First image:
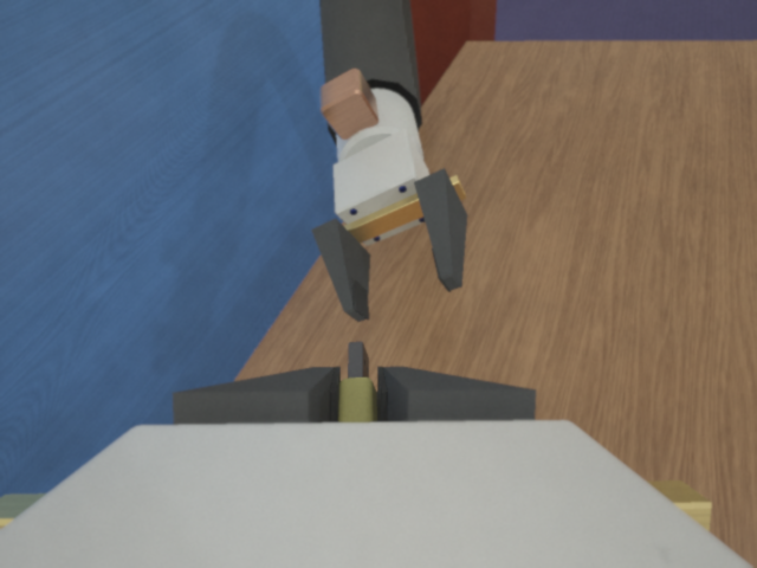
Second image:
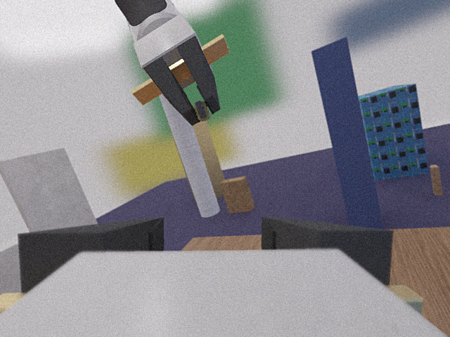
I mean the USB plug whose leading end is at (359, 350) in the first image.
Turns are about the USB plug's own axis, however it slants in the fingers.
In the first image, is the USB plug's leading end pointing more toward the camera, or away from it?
Away

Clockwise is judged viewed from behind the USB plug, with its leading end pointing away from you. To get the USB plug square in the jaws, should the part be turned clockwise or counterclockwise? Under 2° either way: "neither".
Clockwise
